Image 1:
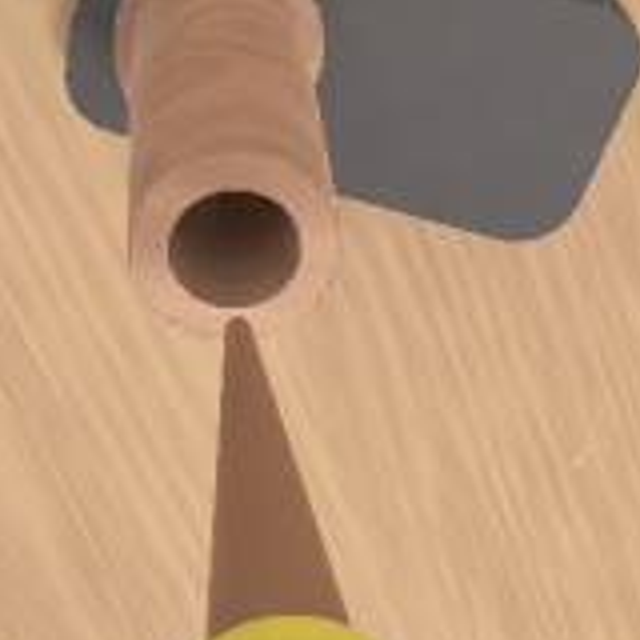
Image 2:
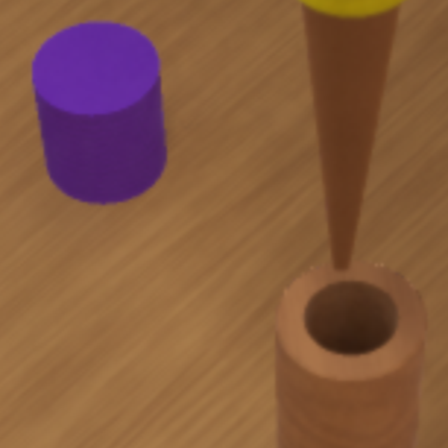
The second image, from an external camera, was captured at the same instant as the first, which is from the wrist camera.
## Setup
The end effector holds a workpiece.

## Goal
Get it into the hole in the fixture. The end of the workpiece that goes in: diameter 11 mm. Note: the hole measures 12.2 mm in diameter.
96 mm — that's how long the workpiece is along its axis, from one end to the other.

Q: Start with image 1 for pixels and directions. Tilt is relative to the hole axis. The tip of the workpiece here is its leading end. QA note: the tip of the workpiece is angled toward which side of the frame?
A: Left

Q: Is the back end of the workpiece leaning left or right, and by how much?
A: Right, 2°

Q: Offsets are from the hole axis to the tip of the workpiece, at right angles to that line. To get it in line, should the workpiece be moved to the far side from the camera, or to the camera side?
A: To the camera side, 1.6 mm.
